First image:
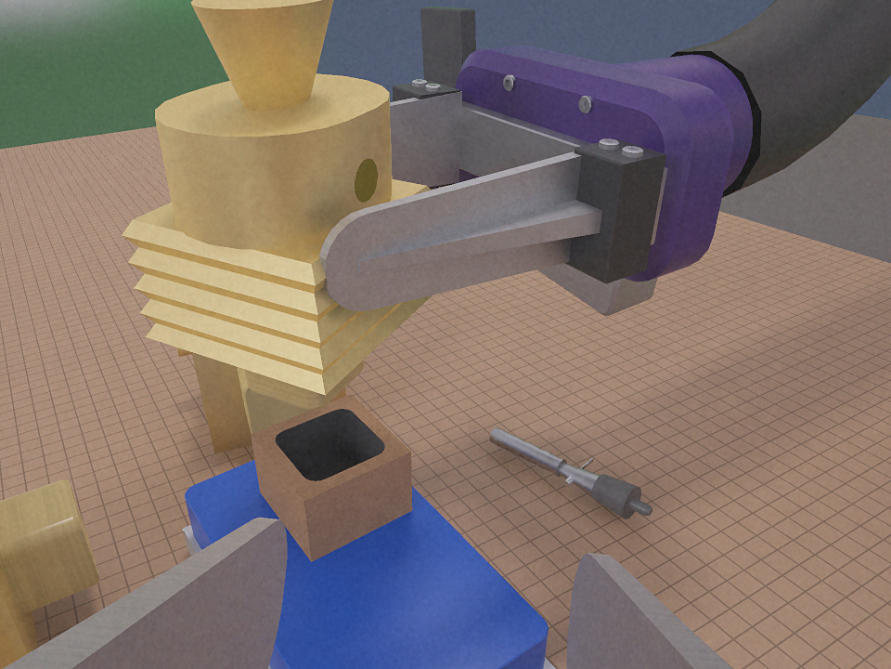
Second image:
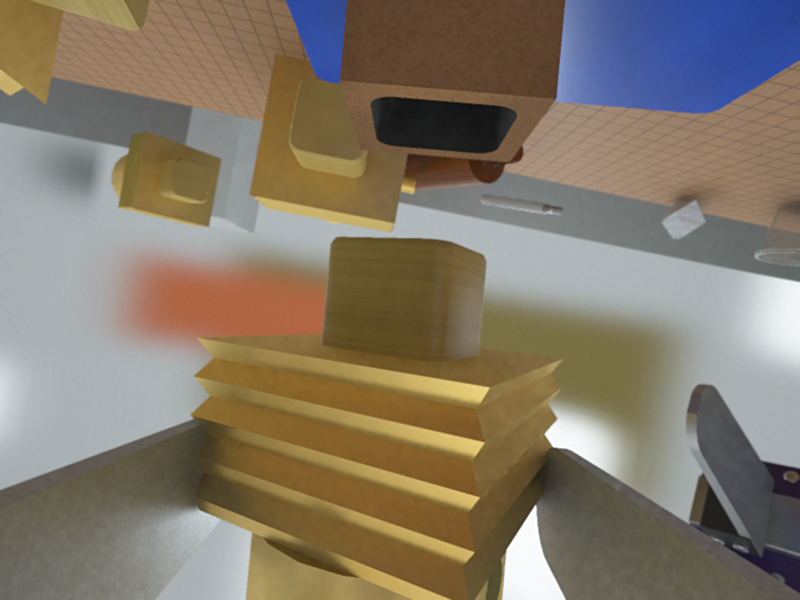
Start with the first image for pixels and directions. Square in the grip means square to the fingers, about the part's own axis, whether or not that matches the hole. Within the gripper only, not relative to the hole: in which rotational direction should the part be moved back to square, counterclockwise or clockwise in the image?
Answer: Clockwise
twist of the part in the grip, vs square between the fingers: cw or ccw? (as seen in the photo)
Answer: ccw
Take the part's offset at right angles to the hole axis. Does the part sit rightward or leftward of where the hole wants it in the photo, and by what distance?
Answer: Leftward, 5 mm
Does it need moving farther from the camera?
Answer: No.
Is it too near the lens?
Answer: No
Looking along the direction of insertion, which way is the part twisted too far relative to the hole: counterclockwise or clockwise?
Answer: counterclockwise
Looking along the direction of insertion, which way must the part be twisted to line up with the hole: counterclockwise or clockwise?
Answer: clockwise
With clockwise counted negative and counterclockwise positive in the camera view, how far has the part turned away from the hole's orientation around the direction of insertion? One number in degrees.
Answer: +27°
